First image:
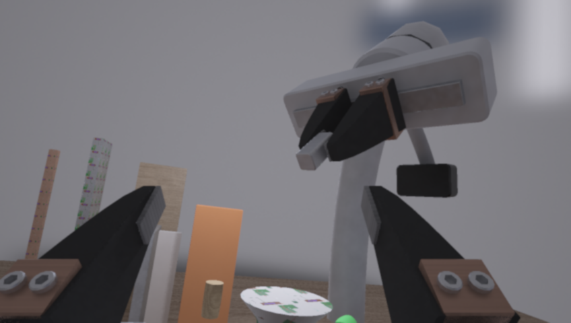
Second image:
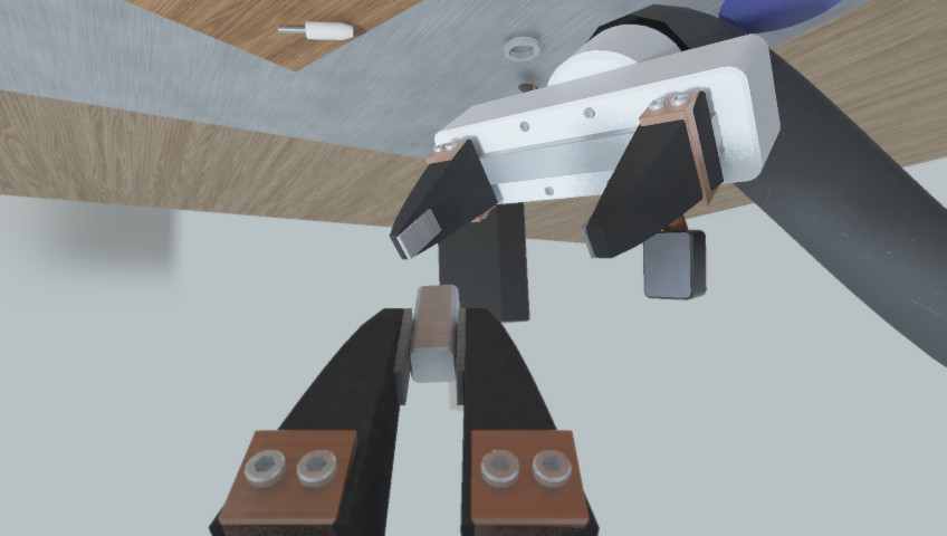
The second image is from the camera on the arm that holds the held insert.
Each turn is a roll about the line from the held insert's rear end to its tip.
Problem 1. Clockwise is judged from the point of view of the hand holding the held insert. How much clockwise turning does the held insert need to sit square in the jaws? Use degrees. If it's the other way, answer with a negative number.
+3
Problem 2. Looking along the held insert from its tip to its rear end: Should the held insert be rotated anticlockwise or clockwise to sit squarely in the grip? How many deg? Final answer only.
3° anticlockwise
